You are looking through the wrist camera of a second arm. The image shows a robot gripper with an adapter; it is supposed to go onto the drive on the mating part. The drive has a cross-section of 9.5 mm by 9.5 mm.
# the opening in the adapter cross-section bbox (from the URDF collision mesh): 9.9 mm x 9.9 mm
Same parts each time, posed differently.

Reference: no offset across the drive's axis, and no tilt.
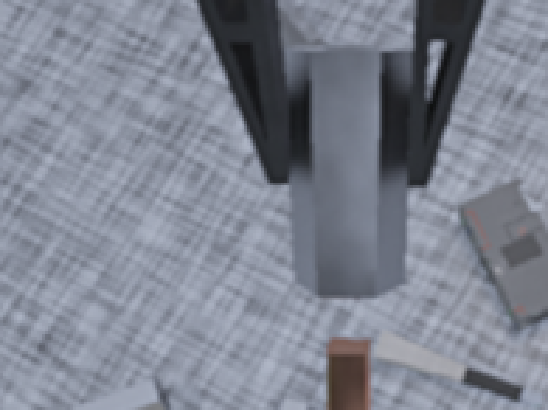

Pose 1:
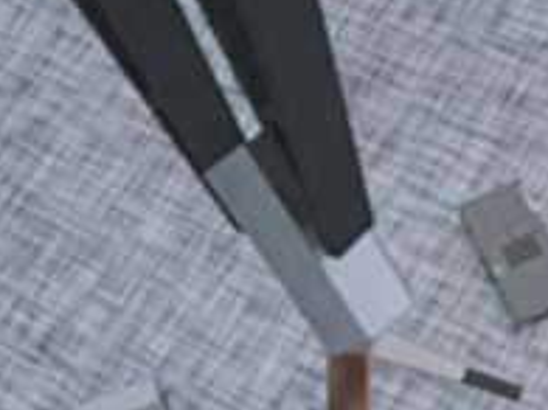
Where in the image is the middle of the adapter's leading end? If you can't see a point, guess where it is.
[371, 322]
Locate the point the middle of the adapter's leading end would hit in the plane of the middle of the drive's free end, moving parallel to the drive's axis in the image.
[370, 348]

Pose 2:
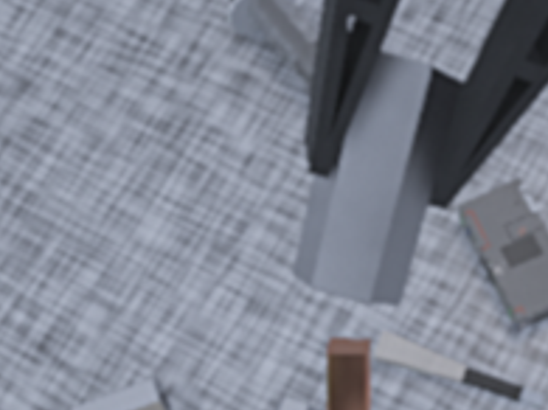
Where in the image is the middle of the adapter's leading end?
[345, 290]
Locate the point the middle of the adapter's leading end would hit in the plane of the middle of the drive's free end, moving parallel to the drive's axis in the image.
[345, 348]

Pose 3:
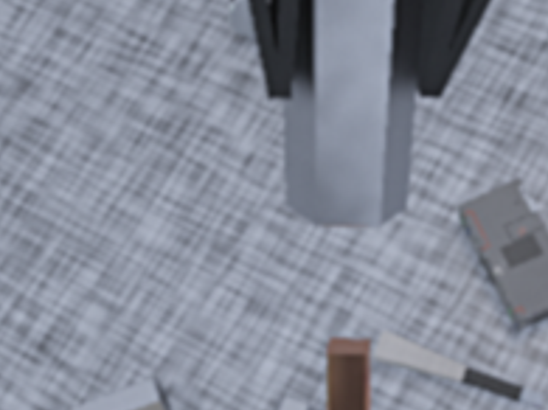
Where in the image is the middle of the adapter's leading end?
[346, 208]
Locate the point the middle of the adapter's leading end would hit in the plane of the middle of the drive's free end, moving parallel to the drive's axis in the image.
[346, 354]
